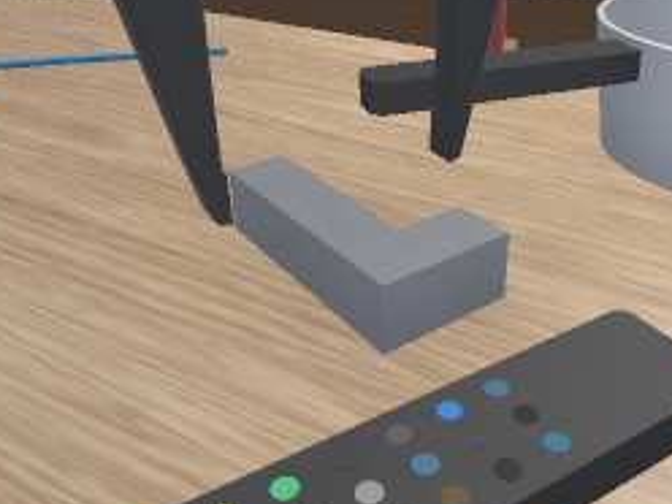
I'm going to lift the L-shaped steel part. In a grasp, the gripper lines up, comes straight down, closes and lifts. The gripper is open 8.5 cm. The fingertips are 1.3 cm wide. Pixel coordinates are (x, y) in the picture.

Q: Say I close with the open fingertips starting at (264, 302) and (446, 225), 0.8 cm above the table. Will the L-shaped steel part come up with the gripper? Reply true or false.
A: true
